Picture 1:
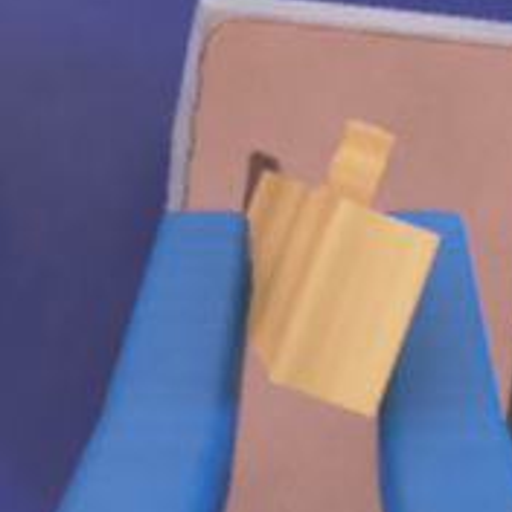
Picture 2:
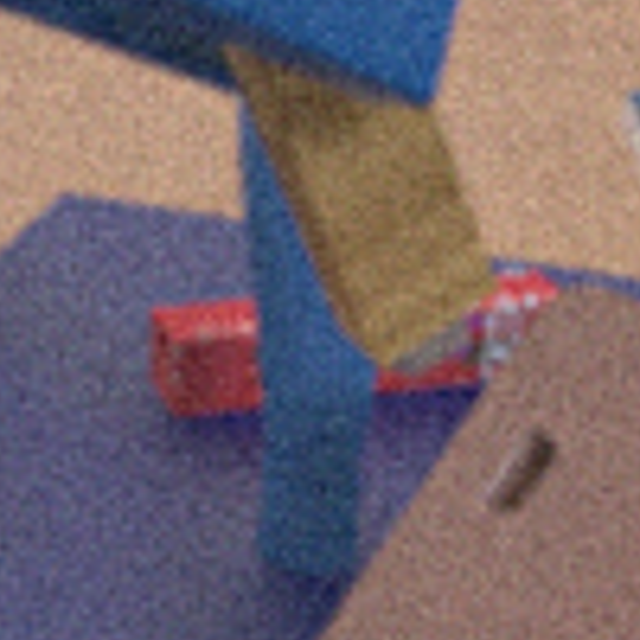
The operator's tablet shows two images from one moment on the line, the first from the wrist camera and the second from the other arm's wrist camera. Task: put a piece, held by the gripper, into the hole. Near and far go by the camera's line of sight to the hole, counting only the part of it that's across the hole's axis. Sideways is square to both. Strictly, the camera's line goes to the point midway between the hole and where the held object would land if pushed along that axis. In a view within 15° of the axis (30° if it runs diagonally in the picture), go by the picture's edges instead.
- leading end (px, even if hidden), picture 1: (268, 232)
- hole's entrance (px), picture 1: (261, 187)
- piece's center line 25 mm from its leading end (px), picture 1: (287, 248)
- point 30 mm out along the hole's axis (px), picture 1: (277, 250)
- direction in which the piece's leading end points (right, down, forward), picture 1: [-0.17, 0.05, 0.98]
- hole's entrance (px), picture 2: (521, 474)
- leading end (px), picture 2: (434, 352)
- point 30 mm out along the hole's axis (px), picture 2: (429, 366)
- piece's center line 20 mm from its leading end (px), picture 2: (390, 233)
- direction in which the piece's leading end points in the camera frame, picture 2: [0.32, 0.63, 0.71]
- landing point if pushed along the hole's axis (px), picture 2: (522, 455)
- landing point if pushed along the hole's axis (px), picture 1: (254, 174)
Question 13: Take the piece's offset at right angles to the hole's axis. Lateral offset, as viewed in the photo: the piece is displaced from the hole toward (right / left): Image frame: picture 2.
Right
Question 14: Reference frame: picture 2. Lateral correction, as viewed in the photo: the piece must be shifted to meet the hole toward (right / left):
Left
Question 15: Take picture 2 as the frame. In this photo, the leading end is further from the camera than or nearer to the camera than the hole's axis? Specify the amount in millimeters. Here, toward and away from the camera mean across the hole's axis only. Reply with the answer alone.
2.3 mm further
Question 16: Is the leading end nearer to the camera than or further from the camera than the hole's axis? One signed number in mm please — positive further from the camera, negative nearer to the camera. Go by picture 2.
2.3
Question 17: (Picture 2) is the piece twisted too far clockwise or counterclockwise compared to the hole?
clockwise
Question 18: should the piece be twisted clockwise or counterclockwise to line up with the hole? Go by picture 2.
counterclockwise
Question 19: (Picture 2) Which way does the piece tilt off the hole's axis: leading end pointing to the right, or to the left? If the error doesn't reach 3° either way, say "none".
left
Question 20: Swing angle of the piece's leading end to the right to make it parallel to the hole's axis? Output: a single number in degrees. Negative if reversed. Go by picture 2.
14
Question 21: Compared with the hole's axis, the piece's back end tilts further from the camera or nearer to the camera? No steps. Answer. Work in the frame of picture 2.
further
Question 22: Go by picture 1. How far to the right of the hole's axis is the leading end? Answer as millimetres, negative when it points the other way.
-0.6
